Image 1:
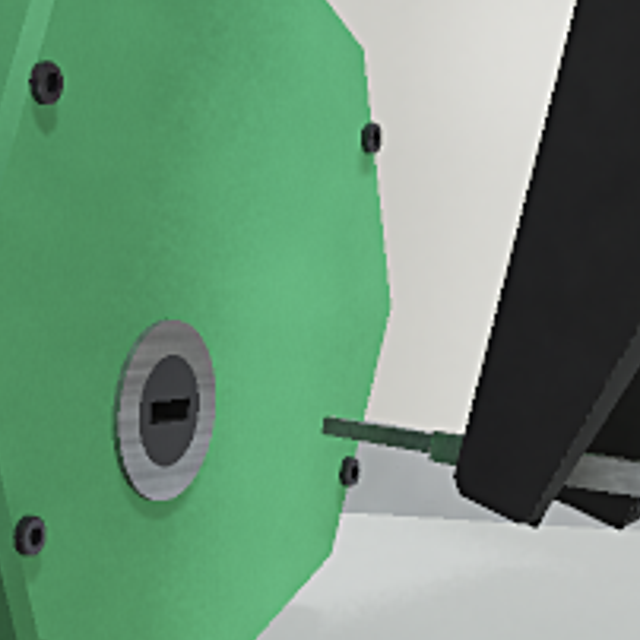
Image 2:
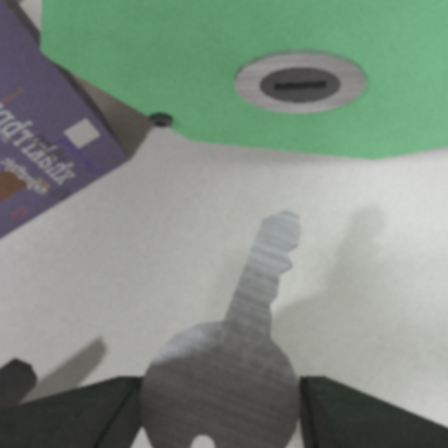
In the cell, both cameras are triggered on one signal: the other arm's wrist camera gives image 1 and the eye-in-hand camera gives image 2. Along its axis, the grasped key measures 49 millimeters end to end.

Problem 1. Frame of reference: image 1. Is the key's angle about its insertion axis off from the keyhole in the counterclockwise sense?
No.
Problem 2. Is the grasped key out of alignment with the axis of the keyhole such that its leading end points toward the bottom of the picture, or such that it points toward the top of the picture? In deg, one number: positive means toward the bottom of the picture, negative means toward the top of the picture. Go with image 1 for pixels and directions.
-3
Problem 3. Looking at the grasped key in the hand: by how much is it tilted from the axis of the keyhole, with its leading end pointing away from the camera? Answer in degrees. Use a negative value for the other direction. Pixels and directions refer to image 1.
20
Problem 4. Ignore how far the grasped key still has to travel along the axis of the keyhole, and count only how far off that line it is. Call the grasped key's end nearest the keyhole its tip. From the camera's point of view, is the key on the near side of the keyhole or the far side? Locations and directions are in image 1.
The near side.
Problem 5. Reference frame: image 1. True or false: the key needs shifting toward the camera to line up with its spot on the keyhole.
False
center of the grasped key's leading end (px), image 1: [332, 425]
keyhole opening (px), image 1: [169, 411]
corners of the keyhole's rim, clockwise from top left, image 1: [150, 401], [189, 398], [188, 419], [149, 424]
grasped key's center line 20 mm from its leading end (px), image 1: [453, 446]
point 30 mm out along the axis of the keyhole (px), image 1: [378, 433]
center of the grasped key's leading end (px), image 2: [292, 213]
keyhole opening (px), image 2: [300, 85]
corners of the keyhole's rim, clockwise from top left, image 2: [272, 83], [326, 80], [327, 88], [274, 90]
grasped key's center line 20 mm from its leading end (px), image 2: [252, 318]
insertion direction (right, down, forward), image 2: [0.01, -0.98, 0.21]
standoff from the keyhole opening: 24.5 mm
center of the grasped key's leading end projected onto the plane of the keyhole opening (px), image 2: [292, 85]
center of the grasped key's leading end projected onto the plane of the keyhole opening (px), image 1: [164, 408]
